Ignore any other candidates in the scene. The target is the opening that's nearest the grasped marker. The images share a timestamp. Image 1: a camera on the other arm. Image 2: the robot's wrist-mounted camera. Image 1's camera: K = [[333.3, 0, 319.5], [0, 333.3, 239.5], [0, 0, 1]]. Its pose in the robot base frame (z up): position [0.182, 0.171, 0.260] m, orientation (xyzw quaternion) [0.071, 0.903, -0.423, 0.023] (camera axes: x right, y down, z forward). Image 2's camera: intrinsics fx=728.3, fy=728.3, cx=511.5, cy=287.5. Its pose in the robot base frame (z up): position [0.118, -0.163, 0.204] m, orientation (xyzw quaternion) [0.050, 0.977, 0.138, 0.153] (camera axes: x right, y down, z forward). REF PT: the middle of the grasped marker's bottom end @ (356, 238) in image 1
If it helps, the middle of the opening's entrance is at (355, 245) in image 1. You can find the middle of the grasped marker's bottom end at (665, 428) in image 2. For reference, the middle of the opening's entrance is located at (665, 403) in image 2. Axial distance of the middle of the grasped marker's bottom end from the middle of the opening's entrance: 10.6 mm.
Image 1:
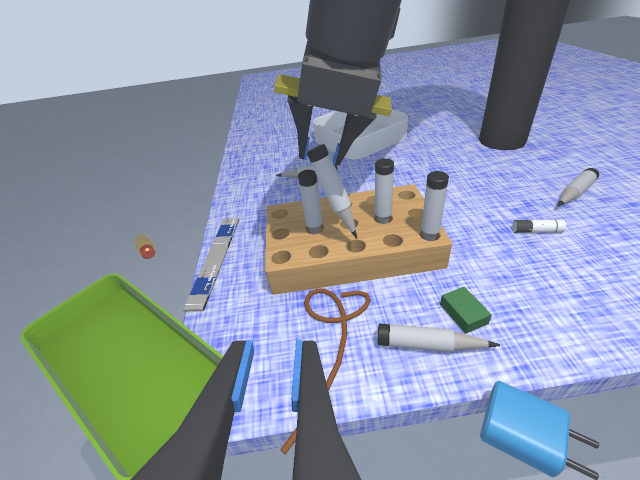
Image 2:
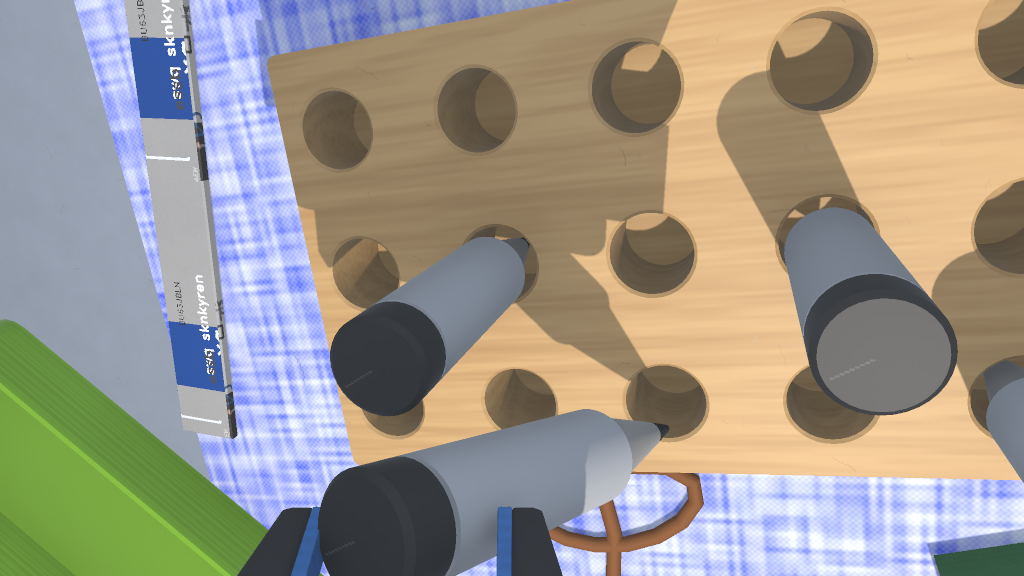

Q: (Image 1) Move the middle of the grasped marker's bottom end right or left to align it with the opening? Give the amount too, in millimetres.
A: 1 mm left

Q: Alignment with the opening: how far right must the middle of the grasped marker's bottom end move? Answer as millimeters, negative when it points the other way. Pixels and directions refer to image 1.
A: -1

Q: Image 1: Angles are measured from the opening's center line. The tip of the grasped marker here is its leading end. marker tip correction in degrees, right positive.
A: -20.2

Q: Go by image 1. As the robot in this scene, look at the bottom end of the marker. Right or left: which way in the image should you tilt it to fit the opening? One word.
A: left

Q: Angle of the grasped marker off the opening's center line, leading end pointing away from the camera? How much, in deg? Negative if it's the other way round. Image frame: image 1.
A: -14.8

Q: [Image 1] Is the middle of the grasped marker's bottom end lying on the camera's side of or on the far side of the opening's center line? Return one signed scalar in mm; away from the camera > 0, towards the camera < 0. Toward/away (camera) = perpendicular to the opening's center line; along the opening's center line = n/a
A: -1
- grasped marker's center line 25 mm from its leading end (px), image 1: (346, 216)
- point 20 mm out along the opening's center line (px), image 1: (355, 230)
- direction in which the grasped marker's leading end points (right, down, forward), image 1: [0.42, 0.83, 0.36]
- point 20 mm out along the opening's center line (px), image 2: (656, 441)
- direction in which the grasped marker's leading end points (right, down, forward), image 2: [0.59, 0.01, 0.81]
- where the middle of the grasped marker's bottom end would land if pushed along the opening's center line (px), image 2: (669, 409)
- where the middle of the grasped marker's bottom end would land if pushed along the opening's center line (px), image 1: (356, 246)

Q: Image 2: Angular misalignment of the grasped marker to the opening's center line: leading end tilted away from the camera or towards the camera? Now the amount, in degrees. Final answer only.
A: 12.7° away

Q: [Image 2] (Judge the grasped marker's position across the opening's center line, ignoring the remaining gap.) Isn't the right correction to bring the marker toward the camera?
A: Yes

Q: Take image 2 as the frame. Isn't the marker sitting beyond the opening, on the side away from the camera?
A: Yes
